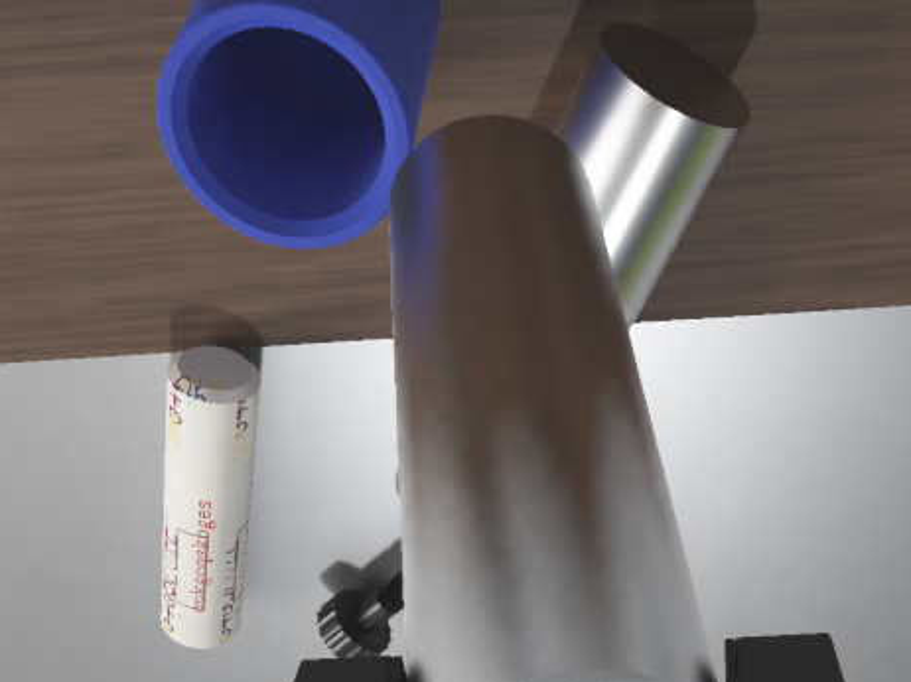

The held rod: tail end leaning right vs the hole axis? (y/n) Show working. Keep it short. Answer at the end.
Tip at [492, 218]
50 mm back along its center line: [522, 418]
If it were straight, that would be at [469, 423]
The difference has a component of 48.8 px right
At about 8.2 px/mm, that's 48.8 / 8.2 = 6.0 mm
Its tail end leans asin(6.0 / 50) = 7° that way, so its tip points left
Final answer: yes
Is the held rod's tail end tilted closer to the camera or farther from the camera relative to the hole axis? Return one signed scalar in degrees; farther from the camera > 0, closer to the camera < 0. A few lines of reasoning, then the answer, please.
Tip at [492, 218]
50 mm back along its center line: [522, 418]
If it were straight, that would be at [469, 423]
The difference has a component of 16.8 px closer to the camera
At about 6.74 px/mm, that's 16.8 / 6.74 = 2.5 mm
Its tail end leans asin(2.5 / 50) = 3° that way, so its tip points farther from the camera
Final answer: -3
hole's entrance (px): [284, 134]
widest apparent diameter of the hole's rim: 214 px
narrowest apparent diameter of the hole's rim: 178 px
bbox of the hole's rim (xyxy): [184, 32, 383, 226]
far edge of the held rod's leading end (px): [467, 307]
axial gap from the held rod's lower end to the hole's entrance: 20.9 mm
